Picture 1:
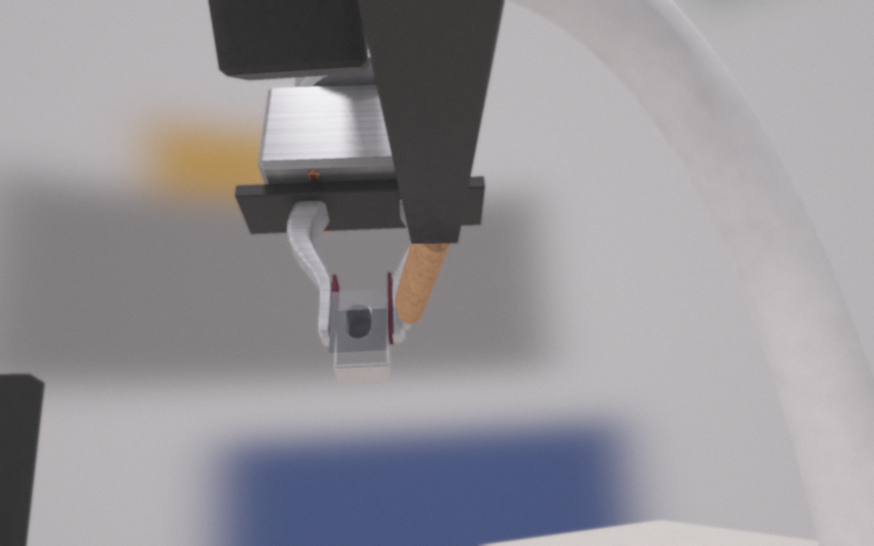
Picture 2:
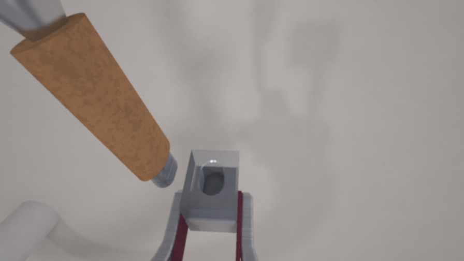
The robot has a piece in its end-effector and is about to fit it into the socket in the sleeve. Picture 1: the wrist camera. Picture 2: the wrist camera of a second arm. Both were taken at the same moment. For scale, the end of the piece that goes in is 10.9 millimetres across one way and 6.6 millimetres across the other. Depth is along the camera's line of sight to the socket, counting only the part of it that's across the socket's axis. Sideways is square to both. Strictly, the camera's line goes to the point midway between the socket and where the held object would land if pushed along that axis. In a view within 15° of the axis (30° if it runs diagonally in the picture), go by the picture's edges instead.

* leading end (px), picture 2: (167, 173)
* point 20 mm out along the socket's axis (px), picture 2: (206, 140)
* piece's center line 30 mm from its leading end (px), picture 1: (422, 264)
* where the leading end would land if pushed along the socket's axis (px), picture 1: (405, 317)
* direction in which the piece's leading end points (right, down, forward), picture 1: [-0.21, 0.53, 0.82]
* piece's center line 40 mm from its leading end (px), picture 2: (82, 69)

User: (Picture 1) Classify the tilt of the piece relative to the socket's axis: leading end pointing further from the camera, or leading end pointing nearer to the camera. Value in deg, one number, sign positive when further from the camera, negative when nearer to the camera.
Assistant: 3

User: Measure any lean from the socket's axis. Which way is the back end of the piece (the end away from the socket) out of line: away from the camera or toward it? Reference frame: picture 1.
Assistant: Toward it
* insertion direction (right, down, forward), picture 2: [0.00, 0.65, 0.76]
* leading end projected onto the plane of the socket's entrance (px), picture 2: (168, 175)
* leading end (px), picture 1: (405, 315)
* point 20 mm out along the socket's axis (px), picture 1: (351, 286)
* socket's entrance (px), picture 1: (358, 320)

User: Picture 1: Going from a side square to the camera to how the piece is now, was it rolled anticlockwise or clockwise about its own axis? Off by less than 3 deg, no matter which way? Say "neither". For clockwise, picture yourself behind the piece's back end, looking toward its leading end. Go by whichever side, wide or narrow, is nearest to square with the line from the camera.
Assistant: anticlockwise
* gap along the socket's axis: 0.13 cm

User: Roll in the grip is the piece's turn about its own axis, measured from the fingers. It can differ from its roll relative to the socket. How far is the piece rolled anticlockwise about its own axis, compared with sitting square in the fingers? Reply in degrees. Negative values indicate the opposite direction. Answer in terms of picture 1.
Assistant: 0
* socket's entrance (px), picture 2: (212, 176)

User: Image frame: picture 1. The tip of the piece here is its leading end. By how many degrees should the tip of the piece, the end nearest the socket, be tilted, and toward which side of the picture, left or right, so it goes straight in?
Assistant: 11° to the right

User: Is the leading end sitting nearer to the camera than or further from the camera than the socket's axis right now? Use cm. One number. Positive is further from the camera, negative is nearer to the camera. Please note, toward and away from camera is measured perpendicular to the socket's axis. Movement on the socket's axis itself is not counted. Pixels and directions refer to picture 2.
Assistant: 0.61

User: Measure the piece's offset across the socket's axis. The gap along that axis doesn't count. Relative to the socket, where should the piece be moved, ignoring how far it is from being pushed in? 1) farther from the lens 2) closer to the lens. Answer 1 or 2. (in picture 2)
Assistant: 2
